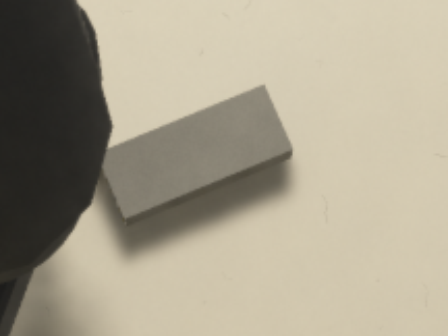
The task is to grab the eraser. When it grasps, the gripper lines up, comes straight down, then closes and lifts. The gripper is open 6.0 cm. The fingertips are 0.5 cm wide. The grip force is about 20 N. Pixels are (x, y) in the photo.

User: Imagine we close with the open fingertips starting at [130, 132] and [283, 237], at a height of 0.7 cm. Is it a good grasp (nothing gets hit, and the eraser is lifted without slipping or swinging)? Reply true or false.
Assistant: true
